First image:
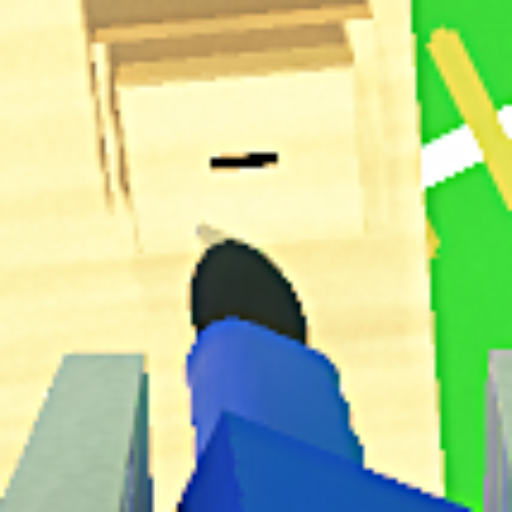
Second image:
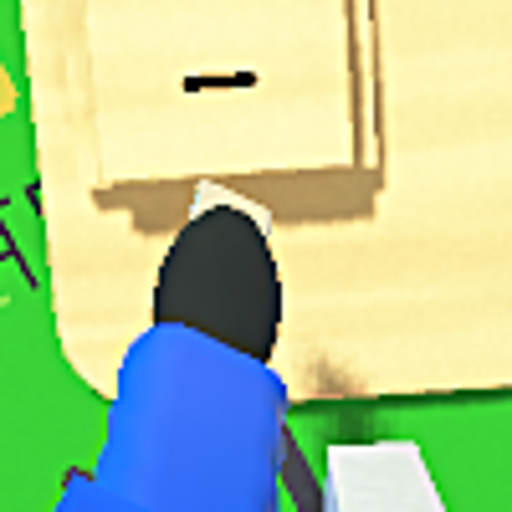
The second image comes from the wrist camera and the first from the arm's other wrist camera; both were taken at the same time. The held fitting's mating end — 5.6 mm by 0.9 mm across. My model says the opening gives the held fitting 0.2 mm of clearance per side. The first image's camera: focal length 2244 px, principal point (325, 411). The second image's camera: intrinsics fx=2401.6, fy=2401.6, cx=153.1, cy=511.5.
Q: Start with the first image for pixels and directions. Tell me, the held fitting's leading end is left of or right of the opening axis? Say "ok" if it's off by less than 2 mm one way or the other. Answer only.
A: ok
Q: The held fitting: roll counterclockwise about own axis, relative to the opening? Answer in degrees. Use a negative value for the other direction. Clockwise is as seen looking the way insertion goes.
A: -31
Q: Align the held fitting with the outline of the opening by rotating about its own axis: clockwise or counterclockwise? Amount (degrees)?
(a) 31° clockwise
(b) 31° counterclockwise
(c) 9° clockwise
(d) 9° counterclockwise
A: b
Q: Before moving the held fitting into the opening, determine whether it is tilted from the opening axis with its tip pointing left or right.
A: Left
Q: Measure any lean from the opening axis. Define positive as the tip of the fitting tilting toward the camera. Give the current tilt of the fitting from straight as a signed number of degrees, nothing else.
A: -3
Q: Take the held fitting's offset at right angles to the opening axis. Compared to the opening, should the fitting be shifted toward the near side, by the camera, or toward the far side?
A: Toward the far side, 1.4 mm.
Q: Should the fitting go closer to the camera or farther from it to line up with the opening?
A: Farther
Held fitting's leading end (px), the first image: (230, 240)
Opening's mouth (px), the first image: (243, 161)
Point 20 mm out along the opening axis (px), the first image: (243, 243)
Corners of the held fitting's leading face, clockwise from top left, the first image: (199, 221), (266, 249), (261, 259), (194, 231)
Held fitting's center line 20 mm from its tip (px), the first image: (251, 329)
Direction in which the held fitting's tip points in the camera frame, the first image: [-0.11, -0.36, 0.93]
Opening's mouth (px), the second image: (219, 81)
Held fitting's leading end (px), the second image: (235, 199)
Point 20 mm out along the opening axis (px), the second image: (221, 163)
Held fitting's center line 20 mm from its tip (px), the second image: (214, 322)
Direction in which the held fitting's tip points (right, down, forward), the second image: [0.09, -0.48, 0.87]
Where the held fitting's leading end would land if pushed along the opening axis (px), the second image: (231, 100)
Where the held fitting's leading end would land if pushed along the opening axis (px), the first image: (232, 144)
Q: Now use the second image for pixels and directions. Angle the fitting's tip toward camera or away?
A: away
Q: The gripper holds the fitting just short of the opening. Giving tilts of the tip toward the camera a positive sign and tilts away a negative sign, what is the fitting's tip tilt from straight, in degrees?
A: +3°
